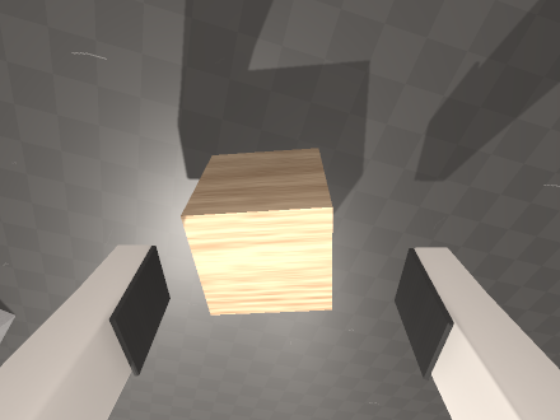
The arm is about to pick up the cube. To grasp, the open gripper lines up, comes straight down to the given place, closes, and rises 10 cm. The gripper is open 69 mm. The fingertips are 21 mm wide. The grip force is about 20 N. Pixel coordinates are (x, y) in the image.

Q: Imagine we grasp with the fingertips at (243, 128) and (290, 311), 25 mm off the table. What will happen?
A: It's held firmly, and lifts cleanly.
